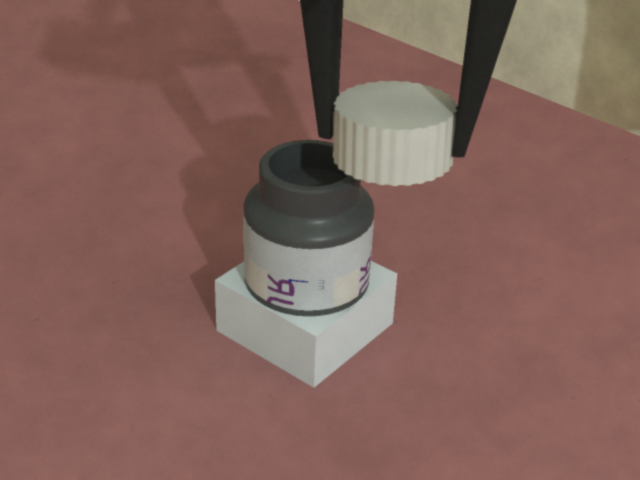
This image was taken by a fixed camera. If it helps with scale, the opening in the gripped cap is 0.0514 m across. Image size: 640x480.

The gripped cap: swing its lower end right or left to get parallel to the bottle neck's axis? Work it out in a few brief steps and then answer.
Lower end at (393, 157)
20 mm back along its center line: (394, 118)
If it were straight, that would be at (396, 120)
The difference has a component of 1.4 px left
At about 2.18 px/mm, that's 1.4 / 2.18 = 0.6 mm
Its rear end leans asin(0.6 / 20) = 2° that way, so its lower end points right
=> left

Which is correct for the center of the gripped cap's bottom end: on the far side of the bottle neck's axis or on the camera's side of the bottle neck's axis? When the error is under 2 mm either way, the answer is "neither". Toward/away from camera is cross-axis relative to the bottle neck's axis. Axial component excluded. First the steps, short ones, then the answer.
Lower end at (393, 157), bottle neck at (310, 164)
Gap along the axis ≈ 13.8 mm
Pushed straight on, it lands at (390, 182)
Its miss has a component of 14.3 px towards the camera
Scale that way ≈ 1.08 px/mm
Offset = 14.3 / 1.08 = 13.2 mm
=> camera's side

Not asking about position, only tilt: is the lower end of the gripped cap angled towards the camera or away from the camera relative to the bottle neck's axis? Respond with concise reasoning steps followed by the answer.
If it were straight, the gripped cap would be seen about 60° from end-on
It's seen about 64° from end-on
Its rear end leans 64 - 60 = 4° away from the camera, so its lower end points towards the camera
=> towards
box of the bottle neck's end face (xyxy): [261, 139, 359, 190]
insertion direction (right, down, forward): [-0.03, 0.82, 0.57]
